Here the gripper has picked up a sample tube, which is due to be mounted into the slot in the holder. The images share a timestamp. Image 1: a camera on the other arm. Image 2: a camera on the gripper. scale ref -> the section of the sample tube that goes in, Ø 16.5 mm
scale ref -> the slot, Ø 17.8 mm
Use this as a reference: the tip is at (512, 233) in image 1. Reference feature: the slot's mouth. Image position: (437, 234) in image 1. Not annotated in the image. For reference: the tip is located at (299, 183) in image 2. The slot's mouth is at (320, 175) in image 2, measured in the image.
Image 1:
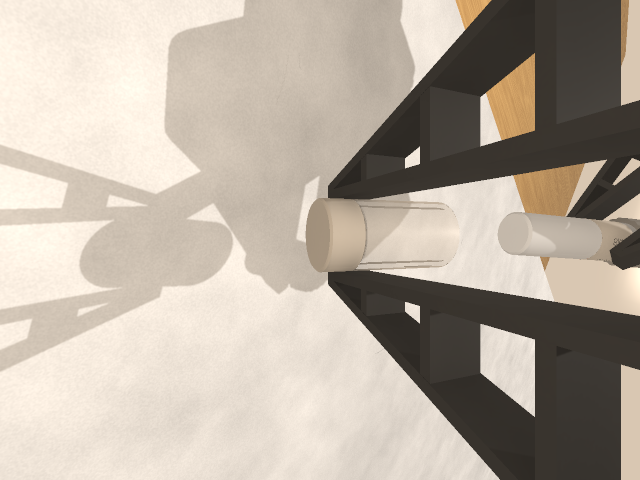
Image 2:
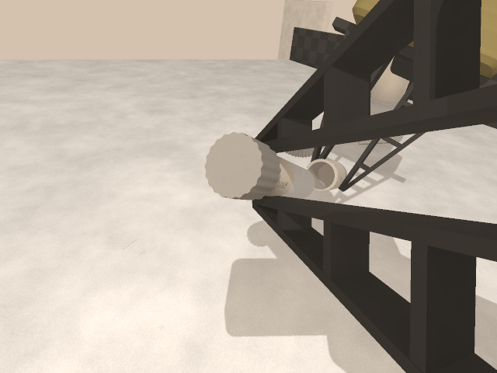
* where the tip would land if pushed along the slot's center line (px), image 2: (317, 181)
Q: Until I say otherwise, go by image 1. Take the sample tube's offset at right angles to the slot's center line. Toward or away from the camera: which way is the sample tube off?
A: Away from the camera
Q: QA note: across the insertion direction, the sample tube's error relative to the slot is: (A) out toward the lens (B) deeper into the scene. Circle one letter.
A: B
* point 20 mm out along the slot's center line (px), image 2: (312, 175)
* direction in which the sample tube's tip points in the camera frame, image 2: [0.47, 0.08, 0.88]
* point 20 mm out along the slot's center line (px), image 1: (484, 234)
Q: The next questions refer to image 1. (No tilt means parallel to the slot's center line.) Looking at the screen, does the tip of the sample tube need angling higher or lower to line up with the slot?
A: Lower
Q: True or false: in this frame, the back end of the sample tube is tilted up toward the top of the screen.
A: False
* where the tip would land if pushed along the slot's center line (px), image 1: (428, 233)
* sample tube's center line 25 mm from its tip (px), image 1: (563, 237)
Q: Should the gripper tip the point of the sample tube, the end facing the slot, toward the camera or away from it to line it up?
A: Toward the camera
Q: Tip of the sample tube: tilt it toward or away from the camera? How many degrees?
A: Toward, 5.2°
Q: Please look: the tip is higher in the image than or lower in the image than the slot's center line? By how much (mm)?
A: higher, 0.5 mm
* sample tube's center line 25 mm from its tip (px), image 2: (282, 179)
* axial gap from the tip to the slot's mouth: 38.4 mm
